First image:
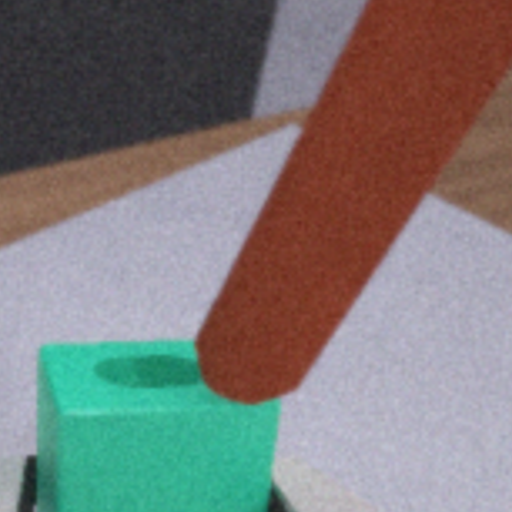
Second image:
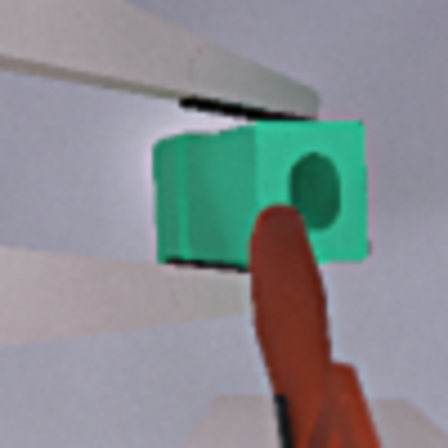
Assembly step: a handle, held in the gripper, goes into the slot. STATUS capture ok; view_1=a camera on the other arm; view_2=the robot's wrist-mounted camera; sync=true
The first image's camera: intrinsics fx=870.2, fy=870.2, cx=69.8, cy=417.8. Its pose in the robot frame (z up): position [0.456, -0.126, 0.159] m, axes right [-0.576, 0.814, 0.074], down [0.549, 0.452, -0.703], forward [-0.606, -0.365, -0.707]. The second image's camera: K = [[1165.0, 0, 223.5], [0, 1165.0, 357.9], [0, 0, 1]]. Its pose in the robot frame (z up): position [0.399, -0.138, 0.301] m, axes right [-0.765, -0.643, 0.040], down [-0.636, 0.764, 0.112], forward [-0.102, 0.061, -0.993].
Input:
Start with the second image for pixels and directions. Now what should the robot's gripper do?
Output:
Swing the handle's tail end 11 degrees up in the image and 24 degrees away from the camera, pivoting on its leading end. Turn it 14 degrees counterclockwise, as seen from its tail end. Move the handle 7 mm up in the image and 9 mm away from the camera. Then slide it straight in.
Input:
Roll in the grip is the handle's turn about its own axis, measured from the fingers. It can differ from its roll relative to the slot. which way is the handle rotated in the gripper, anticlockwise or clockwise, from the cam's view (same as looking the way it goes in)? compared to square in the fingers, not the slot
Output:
clockwise
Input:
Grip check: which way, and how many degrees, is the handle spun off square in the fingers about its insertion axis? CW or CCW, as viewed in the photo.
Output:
CW 13°
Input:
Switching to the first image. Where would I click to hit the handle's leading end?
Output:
(233,385)
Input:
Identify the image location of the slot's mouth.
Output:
(151,370)
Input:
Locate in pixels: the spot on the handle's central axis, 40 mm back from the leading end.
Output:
(433,43)
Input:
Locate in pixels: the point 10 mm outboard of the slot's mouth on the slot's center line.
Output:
(156,291)
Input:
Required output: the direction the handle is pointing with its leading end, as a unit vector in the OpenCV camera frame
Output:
[-0.27, 0.66, 0.70]
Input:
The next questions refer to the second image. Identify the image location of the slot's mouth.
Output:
(314,192)
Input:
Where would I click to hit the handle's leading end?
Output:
(275,234)
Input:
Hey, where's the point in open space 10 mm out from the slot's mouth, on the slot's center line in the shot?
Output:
(341,189)
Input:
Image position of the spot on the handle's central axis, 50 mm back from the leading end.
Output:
(289,308)
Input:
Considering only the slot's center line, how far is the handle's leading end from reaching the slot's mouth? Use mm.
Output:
2 mm
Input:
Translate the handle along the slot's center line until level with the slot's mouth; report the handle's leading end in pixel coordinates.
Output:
(271,234)
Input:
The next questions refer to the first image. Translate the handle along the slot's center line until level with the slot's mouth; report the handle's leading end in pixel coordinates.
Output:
(232,398)
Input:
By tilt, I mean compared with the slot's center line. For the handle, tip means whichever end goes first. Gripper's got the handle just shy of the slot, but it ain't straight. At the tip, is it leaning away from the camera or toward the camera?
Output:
Away
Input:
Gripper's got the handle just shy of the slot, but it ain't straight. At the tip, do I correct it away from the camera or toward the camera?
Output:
Toward
